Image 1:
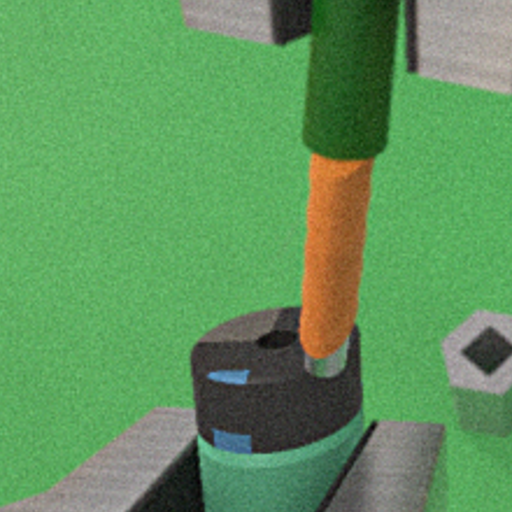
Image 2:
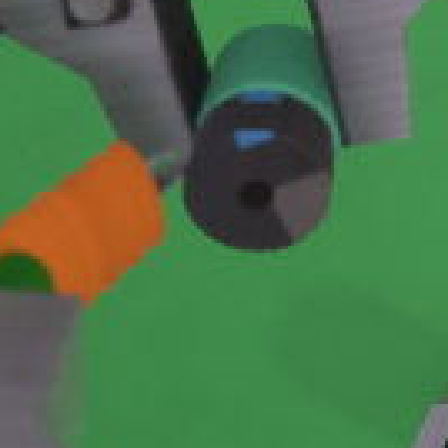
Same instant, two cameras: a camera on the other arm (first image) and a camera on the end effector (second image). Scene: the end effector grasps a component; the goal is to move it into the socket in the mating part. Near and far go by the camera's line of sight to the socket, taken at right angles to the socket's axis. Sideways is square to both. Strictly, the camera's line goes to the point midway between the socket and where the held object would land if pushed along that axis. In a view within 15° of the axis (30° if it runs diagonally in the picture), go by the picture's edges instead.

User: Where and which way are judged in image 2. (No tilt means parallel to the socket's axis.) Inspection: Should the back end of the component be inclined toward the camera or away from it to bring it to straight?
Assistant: The back end should be inclined 10° away from the camera.

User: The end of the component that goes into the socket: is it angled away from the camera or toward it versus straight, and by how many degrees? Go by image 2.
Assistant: Away from the camera, 10°

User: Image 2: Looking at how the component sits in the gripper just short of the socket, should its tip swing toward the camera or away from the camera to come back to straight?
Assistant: Its tip should swing 10° toward the camera.

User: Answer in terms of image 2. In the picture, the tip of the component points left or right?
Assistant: right

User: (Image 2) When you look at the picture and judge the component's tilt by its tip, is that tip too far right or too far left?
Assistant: The tip is too far right.

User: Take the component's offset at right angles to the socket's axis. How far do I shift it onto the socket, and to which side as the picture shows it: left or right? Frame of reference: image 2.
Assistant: 9.4 mm to the right

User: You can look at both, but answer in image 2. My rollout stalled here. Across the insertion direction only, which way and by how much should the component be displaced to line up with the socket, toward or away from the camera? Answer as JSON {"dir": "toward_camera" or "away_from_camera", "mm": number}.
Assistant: {"dir": "away_from_camera", "mm": 2.5}

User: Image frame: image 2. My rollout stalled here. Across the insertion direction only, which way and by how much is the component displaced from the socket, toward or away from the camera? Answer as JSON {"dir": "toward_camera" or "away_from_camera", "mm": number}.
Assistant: {"dir": "toward_camera", "mm": 2.5}
